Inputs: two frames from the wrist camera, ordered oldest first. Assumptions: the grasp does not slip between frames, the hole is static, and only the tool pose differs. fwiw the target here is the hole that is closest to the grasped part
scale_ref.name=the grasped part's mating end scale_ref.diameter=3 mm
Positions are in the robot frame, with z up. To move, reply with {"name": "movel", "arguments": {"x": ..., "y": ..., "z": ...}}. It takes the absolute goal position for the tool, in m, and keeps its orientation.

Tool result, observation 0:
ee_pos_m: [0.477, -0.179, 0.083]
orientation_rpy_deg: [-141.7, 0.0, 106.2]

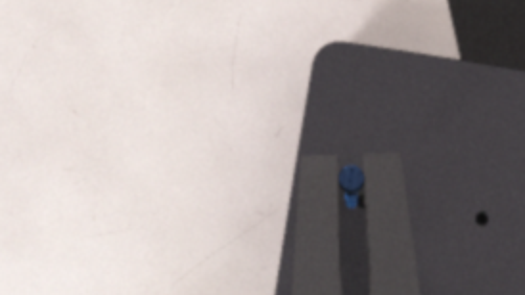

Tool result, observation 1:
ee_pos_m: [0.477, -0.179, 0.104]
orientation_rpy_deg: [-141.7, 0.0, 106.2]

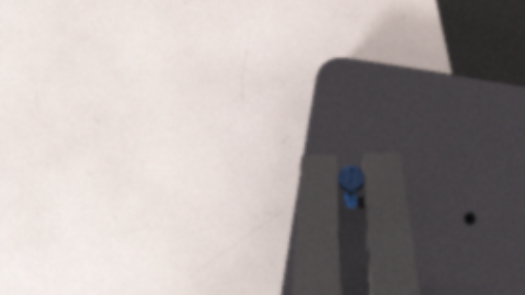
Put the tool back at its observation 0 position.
{"name": "movel", "arguments": {"x": 0.477, "y": -0.179, "z": 0.083}}
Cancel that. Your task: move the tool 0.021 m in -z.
{"name": "movel", "arguments": {"x": 0.477, "y": -0.179, "z": 0.083}}
